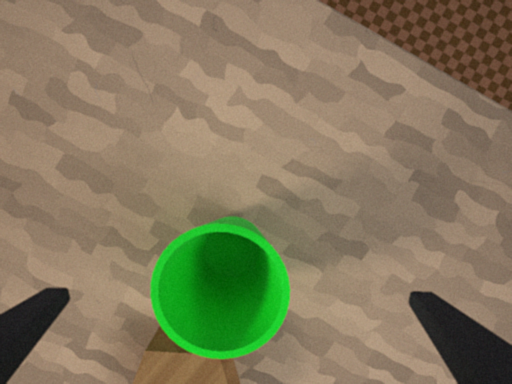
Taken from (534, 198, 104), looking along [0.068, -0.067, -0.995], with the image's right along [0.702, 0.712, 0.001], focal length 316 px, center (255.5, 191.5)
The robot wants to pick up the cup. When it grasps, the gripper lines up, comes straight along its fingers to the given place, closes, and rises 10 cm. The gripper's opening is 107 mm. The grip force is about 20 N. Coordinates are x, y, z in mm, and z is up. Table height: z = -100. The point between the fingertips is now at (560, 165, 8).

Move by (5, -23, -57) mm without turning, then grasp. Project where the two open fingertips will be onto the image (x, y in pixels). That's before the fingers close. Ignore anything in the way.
(112, 284) and (326, 286)

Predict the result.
It's held firmly, and lifts cleanly.

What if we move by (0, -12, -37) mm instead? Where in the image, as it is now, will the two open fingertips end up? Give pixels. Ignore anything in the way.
(100, 277) and (347, 280)

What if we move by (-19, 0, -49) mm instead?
(100, 221) and (330, 224)
